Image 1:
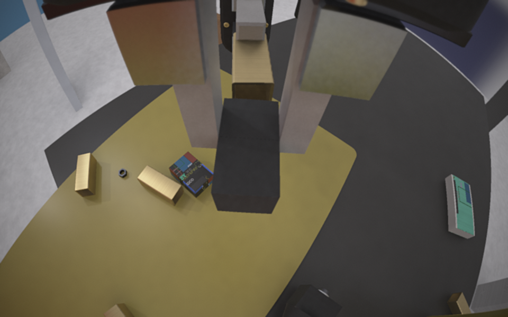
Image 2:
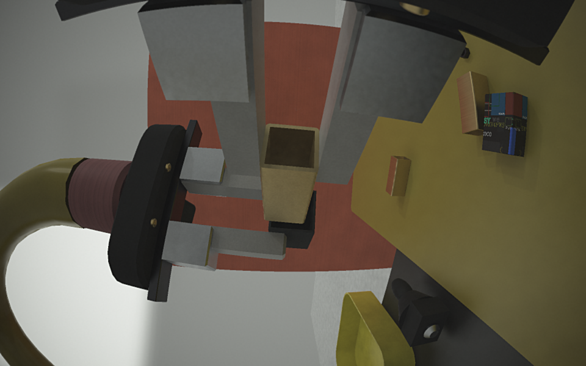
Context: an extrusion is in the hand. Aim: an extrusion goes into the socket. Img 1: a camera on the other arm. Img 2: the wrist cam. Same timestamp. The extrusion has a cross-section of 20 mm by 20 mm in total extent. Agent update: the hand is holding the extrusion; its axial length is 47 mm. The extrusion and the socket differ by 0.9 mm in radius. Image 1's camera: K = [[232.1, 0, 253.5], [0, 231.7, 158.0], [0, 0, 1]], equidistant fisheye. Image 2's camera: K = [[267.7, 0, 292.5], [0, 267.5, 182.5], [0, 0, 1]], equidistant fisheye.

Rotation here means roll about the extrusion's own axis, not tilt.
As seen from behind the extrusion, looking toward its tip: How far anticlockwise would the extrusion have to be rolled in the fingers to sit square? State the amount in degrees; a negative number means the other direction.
0
